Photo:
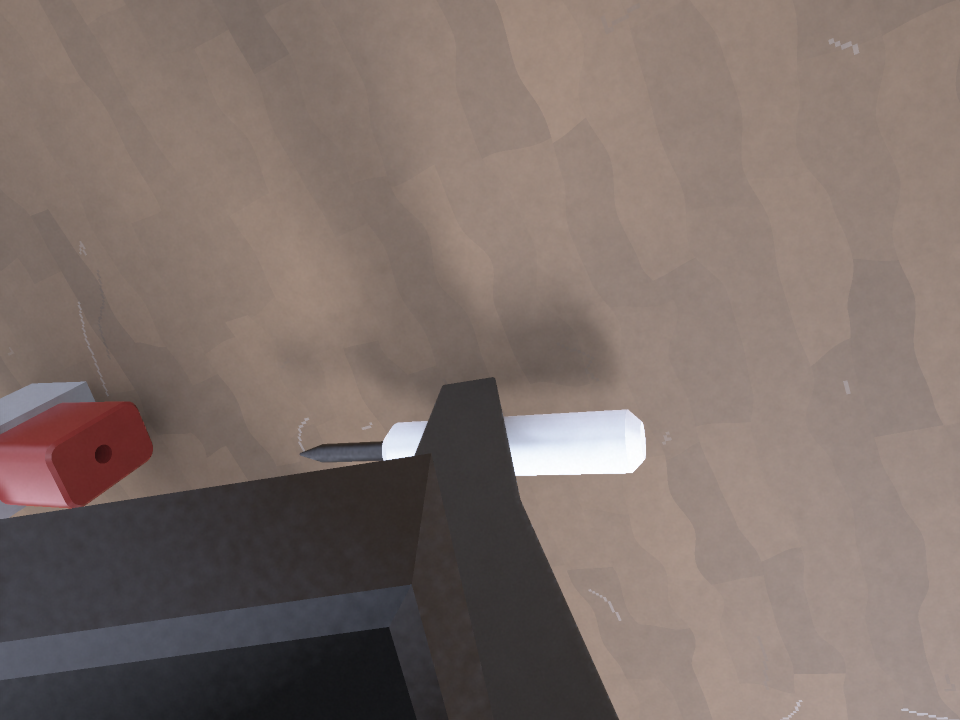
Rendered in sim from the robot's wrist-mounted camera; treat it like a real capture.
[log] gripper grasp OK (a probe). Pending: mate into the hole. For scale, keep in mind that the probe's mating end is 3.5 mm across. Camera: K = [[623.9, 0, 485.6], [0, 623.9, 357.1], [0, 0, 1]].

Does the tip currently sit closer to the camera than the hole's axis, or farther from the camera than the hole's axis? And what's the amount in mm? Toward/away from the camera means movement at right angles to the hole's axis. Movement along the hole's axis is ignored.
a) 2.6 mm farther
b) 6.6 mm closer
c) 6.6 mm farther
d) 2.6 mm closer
c
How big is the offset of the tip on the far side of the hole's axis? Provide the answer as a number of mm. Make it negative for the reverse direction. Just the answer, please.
6.6
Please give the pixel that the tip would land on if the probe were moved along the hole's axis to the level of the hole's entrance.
(132, 451)
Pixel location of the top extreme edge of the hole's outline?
(104, 444)
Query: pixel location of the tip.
(300, 454)
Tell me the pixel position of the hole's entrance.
(103, 454)
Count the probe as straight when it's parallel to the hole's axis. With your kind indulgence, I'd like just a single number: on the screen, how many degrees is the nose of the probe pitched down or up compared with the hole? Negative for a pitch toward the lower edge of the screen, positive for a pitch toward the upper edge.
-2.6°
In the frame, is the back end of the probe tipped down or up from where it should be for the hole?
up
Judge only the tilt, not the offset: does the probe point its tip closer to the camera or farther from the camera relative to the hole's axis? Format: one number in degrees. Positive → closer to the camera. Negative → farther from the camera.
-1.0
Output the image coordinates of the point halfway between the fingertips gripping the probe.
(479, 435)
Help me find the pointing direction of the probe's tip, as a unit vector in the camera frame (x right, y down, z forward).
[-0.93, 0.09, 0.35]
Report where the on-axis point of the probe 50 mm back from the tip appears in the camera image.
(557, 443)
